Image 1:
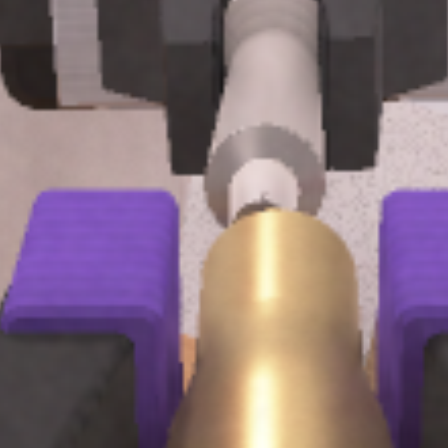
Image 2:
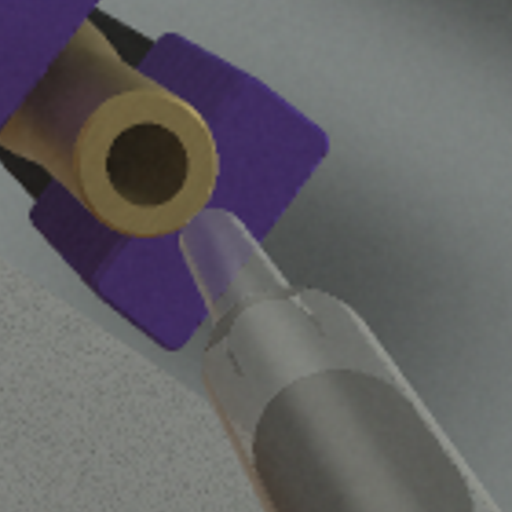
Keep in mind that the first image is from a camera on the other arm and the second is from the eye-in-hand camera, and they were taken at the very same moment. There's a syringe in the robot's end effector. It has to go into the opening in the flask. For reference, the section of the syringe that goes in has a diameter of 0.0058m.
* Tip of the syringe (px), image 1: [260, 230]
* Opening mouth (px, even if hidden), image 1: [279, 279]
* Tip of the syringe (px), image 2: [213, 240]
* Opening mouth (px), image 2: [147, 164]
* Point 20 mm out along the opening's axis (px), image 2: [254, 251]
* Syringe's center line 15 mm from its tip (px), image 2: [279, 351]
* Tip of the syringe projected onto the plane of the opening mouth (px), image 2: [152, 189]
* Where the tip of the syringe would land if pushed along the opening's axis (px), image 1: [259, 295]

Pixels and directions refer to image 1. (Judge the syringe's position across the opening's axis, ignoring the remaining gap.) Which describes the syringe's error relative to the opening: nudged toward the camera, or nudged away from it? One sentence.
It's nudged away from the camera.

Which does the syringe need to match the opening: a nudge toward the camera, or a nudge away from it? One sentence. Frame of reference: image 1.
It needs a nudge toward the camera.

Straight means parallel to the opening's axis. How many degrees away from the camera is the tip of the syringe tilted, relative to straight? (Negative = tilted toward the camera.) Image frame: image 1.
-10°

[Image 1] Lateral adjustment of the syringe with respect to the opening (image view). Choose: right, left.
Right

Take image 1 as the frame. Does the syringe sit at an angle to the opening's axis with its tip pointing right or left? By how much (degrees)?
Left, 1°

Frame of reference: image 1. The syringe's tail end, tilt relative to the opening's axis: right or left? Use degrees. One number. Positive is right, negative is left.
1

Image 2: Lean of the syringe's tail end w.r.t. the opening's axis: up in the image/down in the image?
Down

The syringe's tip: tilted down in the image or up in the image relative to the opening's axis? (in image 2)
Up
